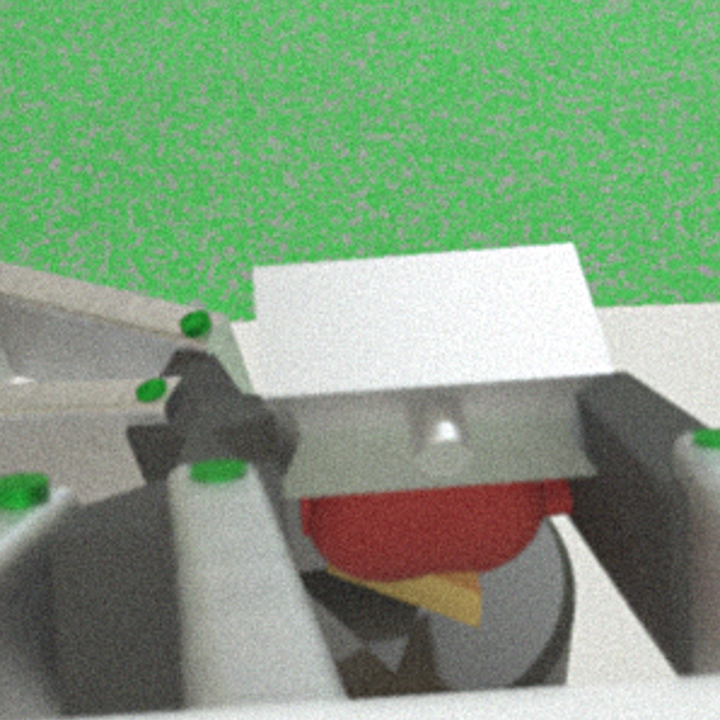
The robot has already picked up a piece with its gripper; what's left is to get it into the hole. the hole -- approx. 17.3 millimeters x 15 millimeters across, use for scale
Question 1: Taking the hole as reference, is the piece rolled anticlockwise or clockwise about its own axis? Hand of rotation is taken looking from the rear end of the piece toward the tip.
anticlockwise

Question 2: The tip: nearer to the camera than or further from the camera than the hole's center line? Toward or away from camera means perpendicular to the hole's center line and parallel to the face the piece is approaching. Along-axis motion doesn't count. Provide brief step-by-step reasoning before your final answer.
Tip at (420, 586), hole at (374, 596)
Gap along the axis ≈ 3.9 mm
Pushed straight in, it lands at (419, 610)
Its miss has a component of 12.3 px nearer to the camera
Scale that way ≈ 7.45 px/mm
Offset = 12.3 / 7.45 = 1.7 mm
Answer: nearer

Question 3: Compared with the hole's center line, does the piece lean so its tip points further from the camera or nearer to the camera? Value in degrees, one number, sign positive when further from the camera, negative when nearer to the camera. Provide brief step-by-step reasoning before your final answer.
Tip at (420, 586)
30 mm back along its center line: (423, 385)
If it were straight, that would be at (426, 375)
The difference has a component of 9.4 px nearer to the camera
At about 7.31 px/mm, that's 9.4 / 7.31 = 1.3 mm
Its rear end leans asin(1.3 / 30) = 2° that way, so its tip points further from the camera
Answer: 2

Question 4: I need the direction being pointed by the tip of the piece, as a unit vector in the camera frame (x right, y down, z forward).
[0.05, 0.78, 0.63]

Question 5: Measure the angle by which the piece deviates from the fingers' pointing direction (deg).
59

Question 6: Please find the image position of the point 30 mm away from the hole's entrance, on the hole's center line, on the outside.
(374, 392)

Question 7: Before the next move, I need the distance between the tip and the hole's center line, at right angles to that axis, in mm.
5.1
